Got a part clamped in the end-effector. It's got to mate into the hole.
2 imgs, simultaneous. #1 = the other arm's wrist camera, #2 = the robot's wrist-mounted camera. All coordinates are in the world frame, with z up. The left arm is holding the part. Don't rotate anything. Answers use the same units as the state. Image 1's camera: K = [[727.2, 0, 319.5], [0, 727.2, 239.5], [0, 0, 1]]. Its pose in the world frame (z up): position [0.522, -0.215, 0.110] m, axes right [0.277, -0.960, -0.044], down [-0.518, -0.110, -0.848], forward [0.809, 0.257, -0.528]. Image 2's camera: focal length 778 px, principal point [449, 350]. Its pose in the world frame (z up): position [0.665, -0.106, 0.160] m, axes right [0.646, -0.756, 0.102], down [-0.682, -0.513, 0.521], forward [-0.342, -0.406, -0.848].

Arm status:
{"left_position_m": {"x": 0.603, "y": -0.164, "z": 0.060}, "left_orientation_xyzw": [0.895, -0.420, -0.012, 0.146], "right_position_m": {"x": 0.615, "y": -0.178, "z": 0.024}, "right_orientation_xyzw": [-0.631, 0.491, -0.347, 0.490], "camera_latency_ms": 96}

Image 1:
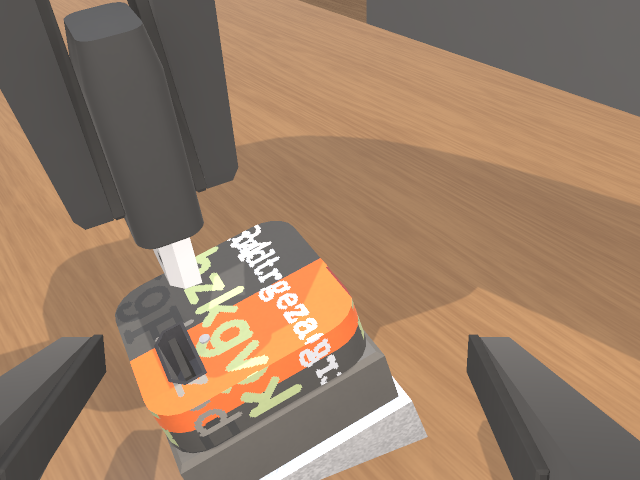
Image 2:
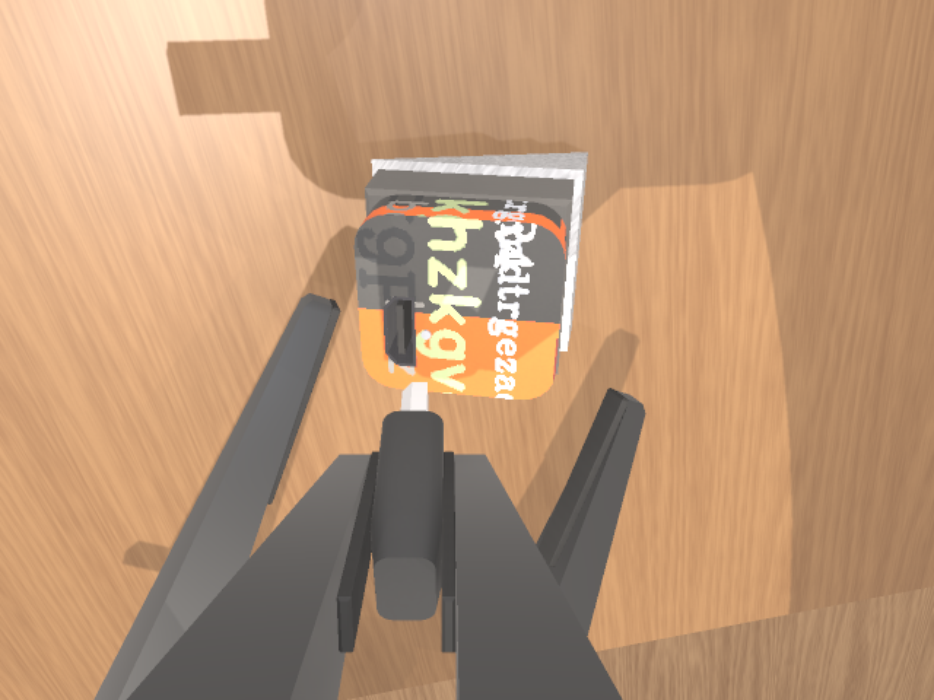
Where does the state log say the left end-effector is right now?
{"x": 0.603, "y": -0.164, "z": 0.060}
